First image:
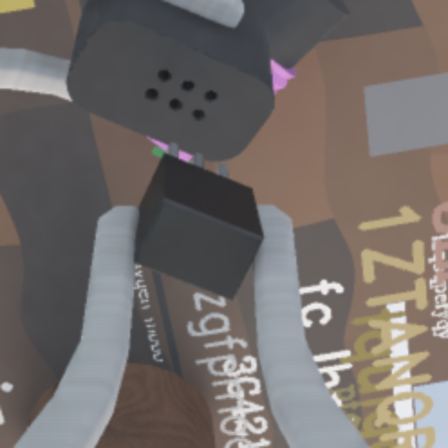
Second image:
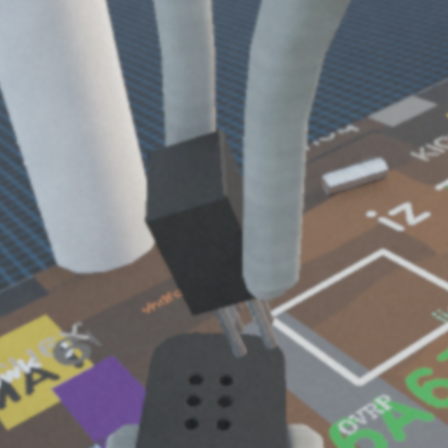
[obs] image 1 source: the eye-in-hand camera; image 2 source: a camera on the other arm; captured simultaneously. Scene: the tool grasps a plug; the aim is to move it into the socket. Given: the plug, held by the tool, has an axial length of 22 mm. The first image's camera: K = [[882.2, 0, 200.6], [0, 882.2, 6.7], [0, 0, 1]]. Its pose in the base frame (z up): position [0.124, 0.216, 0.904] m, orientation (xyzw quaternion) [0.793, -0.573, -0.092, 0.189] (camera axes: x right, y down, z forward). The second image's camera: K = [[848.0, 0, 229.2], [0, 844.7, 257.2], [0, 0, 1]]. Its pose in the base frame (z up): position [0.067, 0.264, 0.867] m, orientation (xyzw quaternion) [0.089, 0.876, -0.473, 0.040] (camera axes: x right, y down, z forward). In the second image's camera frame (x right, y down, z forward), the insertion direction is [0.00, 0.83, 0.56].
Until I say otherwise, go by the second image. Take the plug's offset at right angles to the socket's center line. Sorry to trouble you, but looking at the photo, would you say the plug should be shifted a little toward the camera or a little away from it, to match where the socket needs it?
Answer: toward

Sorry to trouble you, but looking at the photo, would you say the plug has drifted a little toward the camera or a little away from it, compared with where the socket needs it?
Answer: away

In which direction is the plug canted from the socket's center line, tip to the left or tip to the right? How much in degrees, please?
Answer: right, 19 degrees

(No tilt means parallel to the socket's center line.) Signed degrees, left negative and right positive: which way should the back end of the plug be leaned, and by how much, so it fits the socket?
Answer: +19°

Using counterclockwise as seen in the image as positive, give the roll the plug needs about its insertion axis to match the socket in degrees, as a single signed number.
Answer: -4

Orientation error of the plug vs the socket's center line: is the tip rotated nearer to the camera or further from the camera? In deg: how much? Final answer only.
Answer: further, 6 degrees

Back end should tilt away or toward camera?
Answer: away

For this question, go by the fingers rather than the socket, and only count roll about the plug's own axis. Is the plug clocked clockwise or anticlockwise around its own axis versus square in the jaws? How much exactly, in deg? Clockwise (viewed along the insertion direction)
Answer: clockwise, 25 degrees
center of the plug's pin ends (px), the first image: (192, 169)
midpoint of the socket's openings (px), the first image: (181, 95)
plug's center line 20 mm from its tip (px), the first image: (198, 243)
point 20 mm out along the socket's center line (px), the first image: (177, 203)
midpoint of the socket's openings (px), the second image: (209, 400)
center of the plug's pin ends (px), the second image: (253, 325)
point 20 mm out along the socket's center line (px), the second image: (206, 252)
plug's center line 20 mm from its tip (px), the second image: (191, 186)
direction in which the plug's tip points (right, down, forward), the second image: [0.32, 0.72, 0.62]
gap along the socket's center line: 7 mm
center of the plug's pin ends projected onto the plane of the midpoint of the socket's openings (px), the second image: (252, 375)
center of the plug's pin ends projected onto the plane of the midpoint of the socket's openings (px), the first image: (193, 132)
